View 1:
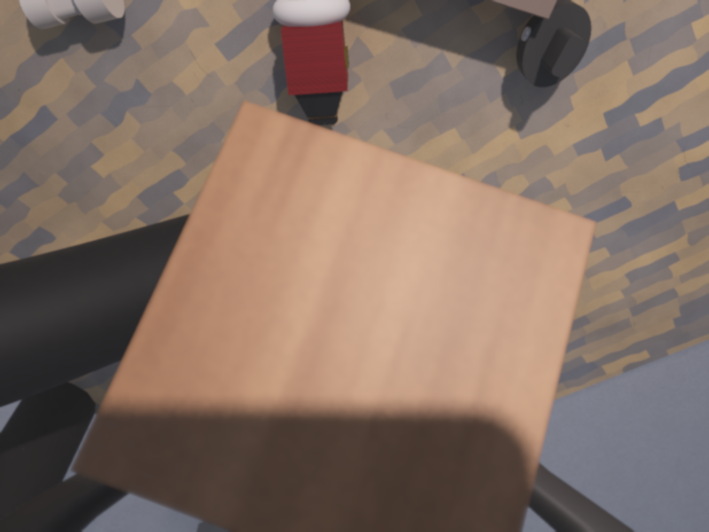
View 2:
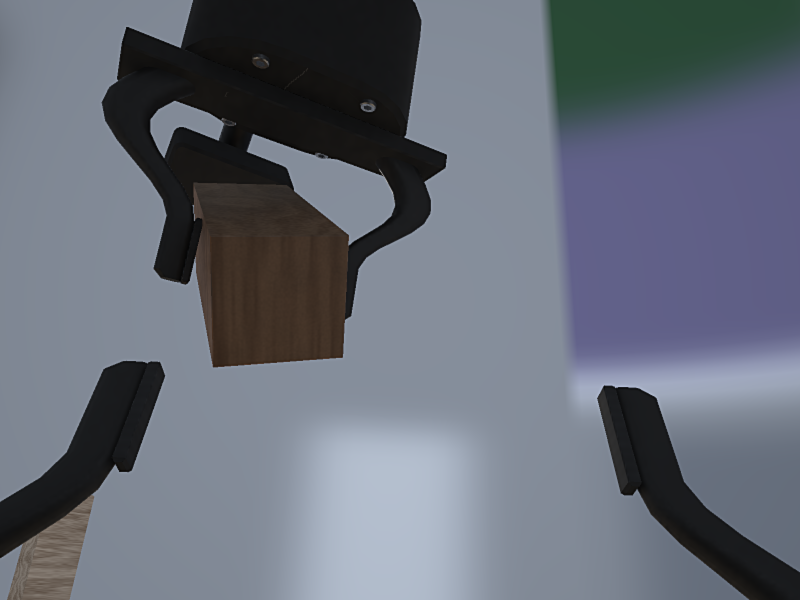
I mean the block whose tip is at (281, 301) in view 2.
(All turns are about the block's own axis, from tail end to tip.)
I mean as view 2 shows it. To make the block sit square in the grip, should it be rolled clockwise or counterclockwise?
clockwise
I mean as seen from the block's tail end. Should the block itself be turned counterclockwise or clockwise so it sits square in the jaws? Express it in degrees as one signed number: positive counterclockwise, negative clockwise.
+17
